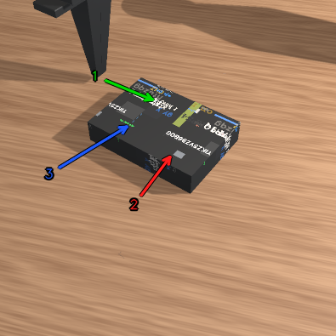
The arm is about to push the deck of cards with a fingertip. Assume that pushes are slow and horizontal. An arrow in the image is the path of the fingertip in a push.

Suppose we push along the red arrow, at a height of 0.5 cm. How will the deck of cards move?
It slides, and turns counterclockwise by about 10° (seen from above).

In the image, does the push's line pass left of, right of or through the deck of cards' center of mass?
Right of it

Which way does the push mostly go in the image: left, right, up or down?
up

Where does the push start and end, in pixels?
From [141, 195] to [170, 156]
